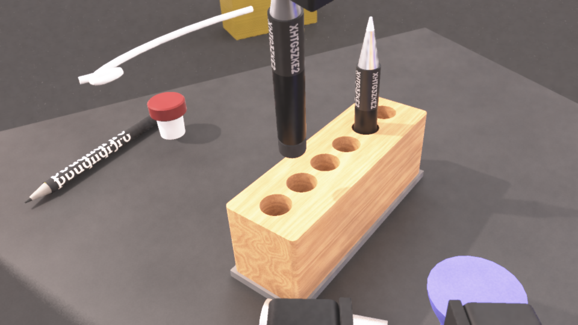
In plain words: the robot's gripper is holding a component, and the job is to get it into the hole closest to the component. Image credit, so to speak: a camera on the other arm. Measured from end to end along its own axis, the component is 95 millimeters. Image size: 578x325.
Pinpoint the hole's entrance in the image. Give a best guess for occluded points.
(301, 182)
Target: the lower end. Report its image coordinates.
(292, 149)
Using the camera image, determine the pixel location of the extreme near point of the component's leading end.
(292, 158)
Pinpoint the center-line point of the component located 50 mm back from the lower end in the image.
(287, 59)
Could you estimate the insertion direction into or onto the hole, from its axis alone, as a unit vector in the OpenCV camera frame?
[0.05, 0.81, 0.59]
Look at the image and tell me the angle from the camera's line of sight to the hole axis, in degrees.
51 deg
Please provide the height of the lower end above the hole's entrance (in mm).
22 mm
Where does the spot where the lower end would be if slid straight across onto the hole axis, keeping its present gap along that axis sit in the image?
(300, 145)
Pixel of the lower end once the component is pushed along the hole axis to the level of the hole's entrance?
(294, 186)
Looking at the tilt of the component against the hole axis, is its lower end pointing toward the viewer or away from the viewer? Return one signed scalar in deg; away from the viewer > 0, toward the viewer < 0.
14
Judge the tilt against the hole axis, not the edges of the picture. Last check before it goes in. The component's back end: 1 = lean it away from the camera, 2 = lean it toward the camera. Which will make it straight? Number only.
1
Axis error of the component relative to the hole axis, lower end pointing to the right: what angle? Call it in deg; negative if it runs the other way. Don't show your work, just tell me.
0
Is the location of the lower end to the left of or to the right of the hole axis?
Left
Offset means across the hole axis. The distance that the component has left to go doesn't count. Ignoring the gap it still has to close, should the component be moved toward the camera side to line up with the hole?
No
